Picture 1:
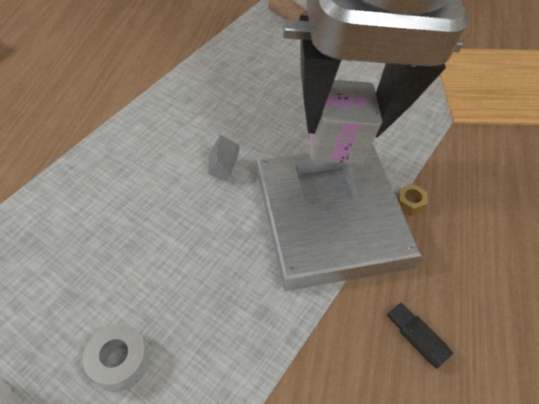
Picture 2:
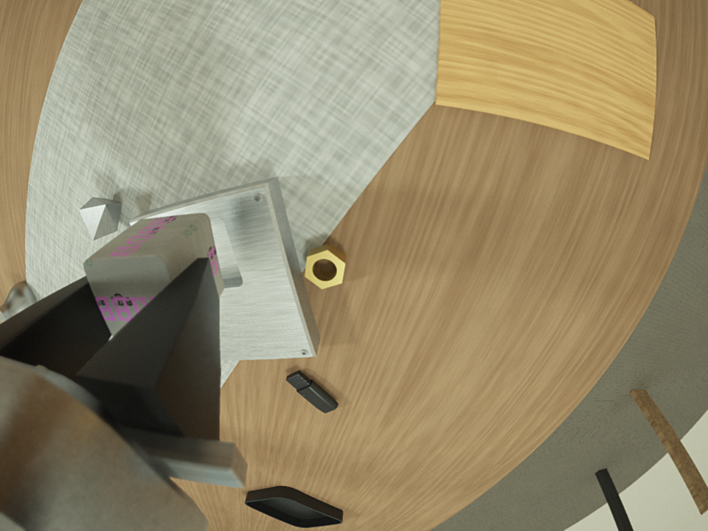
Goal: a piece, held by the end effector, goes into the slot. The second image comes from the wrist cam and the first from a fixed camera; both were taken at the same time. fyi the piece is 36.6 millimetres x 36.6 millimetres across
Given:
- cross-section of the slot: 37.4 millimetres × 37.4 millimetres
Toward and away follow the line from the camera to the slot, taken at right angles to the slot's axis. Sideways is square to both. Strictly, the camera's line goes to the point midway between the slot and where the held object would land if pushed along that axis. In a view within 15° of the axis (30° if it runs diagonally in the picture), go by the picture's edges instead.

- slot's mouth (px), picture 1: [326, 180]
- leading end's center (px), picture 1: [334, 142]
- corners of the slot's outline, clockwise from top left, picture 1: [294, 164], [344, 157], [359, 197], [306, 205]
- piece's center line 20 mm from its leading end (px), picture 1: [342, 121]
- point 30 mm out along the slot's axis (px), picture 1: [330, 151]
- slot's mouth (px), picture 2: [203, 258]
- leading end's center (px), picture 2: [179, 256]
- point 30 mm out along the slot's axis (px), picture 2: [173, 286]
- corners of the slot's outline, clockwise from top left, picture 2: [164, 230], [222, 216], [244, 286], [188, 292]
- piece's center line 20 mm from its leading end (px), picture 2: [158, 279]
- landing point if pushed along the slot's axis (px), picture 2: [206, 235]
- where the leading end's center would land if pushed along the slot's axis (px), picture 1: [330, 166]

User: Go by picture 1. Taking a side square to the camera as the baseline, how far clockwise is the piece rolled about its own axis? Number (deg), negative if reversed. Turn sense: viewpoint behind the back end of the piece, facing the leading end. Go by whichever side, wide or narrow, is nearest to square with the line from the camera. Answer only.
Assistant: -21

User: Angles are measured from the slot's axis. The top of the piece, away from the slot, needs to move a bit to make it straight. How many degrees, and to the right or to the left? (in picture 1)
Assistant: 7° to the left

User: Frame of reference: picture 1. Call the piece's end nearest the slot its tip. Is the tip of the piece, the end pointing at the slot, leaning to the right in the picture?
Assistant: No

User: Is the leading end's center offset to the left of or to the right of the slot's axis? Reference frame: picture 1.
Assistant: right

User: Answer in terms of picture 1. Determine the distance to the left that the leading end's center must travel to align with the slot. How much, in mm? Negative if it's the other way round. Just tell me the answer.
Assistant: 1.9

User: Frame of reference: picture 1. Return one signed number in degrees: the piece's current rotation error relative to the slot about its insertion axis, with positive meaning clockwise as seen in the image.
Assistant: 9

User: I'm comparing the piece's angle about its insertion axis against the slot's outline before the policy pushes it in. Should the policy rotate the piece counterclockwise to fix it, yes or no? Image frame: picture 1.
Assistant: Yes.

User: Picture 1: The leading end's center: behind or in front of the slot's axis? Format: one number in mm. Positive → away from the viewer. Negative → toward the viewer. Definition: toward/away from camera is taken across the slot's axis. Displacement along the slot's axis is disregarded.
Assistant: 13.2

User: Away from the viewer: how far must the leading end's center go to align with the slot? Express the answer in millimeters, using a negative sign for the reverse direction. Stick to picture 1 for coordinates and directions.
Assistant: -13.2

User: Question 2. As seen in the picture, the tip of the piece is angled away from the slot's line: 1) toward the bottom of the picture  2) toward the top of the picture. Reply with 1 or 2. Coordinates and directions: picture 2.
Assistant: 2

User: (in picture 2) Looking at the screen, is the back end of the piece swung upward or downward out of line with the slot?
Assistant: downward

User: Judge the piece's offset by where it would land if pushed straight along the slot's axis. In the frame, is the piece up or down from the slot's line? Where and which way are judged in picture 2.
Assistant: It's up from the line in the frame.
